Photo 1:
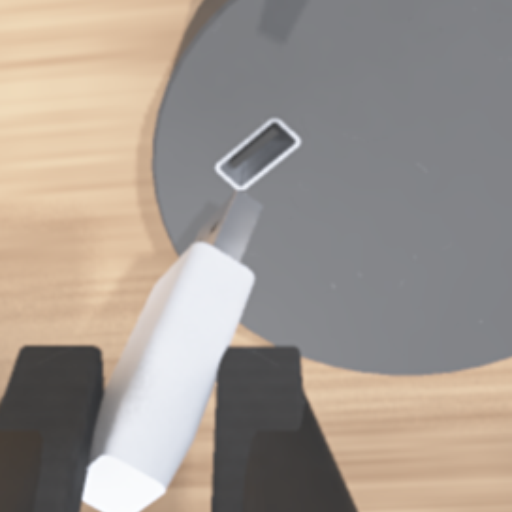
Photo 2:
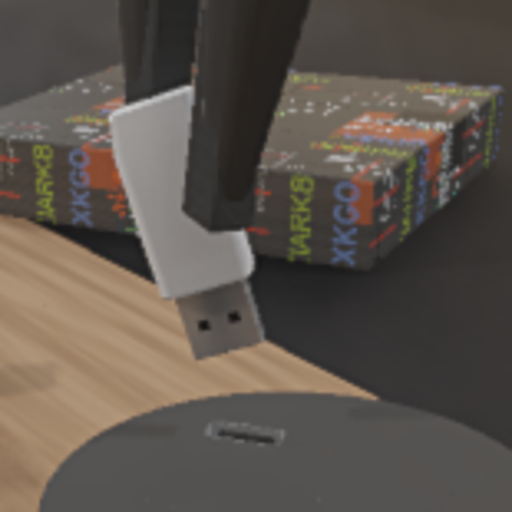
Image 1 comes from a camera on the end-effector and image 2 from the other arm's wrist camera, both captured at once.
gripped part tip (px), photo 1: (231, 217)
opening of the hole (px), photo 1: (257, 154)
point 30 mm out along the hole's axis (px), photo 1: (242, 271)
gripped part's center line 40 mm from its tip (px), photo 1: (123, 467)
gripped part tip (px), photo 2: (230, 348)
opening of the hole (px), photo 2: (244, 433)
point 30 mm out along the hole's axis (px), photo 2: (248, 268)
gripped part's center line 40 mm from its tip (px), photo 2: (155, 117)
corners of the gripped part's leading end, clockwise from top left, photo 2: (197, 353), (265, 334), (263, 343), (195, 362)
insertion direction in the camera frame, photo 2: [0.03, 0.89, 0.46]
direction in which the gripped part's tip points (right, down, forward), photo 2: [0.32, 0.89, 0.34]
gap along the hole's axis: 15.2 mm
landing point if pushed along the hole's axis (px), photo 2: (229, 428)
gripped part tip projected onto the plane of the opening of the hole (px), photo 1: (240, 162)
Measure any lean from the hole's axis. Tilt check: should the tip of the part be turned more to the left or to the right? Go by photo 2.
left
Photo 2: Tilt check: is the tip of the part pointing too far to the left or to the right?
right
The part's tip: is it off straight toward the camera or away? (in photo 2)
Toward, by 5.1°.
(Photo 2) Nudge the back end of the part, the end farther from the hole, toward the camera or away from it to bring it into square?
Toward the camera
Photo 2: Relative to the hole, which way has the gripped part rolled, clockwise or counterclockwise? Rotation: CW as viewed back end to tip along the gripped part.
counterclockwise
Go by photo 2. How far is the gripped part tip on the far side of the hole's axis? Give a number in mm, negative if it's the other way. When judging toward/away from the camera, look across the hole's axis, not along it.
1.6
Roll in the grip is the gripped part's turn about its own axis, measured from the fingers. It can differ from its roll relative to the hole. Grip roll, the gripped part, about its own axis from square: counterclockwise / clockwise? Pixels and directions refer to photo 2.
clockwise
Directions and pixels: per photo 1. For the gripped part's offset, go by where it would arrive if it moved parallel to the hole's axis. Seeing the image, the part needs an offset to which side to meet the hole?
The right
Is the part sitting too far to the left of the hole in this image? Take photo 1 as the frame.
Yes
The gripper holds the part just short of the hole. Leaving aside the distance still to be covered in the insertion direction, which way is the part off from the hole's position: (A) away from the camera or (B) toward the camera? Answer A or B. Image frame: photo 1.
A
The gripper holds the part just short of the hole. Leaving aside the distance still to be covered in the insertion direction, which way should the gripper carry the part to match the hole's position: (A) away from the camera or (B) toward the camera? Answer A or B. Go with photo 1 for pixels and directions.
B
